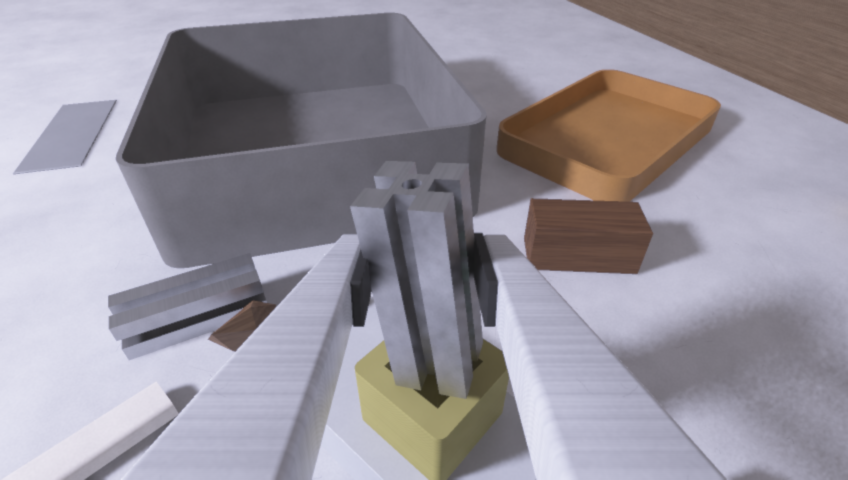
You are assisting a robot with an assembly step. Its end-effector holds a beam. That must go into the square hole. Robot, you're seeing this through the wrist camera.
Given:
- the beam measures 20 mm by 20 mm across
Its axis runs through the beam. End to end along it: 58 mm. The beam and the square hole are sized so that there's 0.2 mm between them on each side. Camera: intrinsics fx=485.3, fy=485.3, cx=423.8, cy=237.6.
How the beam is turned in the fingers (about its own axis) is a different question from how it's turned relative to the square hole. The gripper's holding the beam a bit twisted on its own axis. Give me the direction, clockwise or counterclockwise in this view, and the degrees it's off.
Clockwise, 18°
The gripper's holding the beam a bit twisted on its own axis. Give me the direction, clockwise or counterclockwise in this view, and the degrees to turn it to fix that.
Counterclockwise, 18°
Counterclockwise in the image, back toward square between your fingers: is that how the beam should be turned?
Yes
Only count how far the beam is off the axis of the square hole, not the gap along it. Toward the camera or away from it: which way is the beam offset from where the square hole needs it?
Toward
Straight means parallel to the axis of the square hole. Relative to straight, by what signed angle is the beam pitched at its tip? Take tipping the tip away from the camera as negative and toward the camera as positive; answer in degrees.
+4°
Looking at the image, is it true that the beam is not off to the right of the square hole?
No
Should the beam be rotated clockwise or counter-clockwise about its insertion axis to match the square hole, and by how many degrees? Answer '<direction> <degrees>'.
clockwise 24
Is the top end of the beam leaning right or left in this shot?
Left.
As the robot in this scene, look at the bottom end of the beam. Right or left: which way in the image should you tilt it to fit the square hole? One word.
left
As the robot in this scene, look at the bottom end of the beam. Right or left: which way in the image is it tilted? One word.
right
